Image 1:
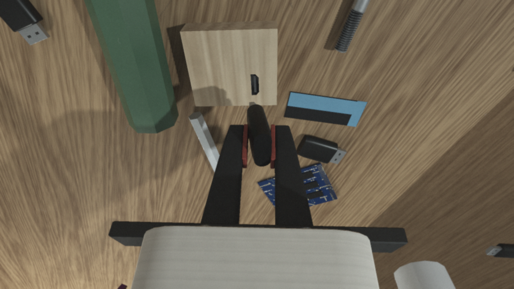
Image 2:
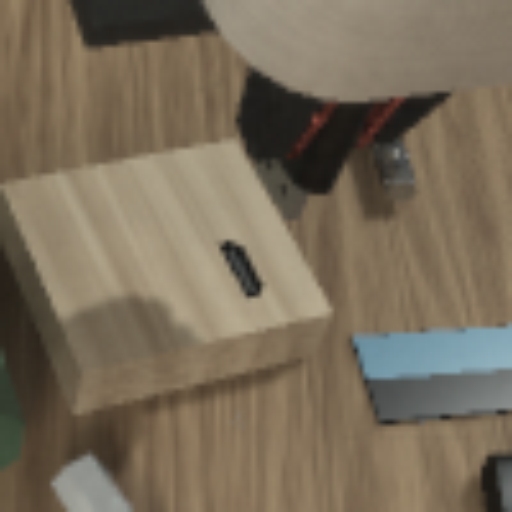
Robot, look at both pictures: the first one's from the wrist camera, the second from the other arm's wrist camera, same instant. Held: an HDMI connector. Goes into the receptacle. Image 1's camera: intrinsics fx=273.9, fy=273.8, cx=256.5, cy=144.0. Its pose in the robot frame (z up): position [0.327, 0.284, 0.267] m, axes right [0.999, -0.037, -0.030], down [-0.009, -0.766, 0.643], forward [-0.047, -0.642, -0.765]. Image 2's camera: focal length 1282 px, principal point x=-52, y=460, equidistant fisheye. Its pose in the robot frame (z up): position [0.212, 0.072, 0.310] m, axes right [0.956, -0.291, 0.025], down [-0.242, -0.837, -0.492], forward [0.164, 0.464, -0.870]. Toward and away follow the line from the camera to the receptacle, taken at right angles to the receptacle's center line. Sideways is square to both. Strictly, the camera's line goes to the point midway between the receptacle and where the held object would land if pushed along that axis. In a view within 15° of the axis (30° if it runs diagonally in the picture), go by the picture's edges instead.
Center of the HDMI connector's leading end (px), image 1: x=253, y=113
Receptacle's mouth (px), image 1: x=255, y=84
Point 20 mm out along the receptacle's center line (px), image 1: x=253, y=101
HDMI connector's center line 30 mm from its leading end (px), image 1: x=261, y=143
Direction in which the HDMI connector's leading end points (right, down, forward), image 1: [-0.13, -0.57, 0.81]
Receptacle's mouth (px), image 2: x=242, y=268
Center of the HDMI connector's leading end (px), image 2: x=279, y=194
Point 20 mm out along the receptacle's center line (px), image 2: x=264, y=203
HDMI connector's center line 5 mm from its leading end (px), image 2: x=288, y=174
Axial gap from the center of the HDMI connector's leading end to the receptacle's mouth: 26 mm
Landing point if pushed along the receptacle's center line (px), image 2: x=249, y=281
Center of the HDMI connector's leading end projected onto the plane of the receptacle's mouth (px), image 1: x=255, y=89
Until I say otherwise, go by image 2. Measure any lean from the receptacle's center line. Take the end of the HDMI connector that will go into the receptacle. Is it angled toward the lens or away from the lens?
Toward the lens
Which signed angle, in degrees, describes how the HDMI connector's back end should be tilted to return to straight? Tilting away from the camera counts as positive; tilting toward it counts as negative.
-9°
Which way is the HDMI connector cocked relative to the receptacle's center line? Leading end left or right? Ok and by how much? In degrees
Left, 4°
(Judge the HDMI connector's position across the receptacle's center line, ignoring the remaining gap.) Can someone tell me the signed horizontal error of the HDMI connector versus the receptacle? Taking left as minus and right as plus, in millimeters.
+2 mm
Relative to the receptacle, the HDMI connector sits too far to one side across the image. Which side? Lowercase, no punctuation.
right
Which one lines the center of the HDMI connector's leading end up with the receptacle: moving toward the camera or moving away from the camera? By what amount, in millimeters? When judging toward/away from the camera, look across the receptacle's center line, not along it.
Away, 3 mm
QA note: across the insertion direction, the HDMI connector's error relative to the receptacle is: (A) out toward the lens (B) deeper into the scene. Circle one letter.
A
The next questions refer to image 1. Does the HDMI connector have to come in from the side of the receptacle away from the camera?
Yes
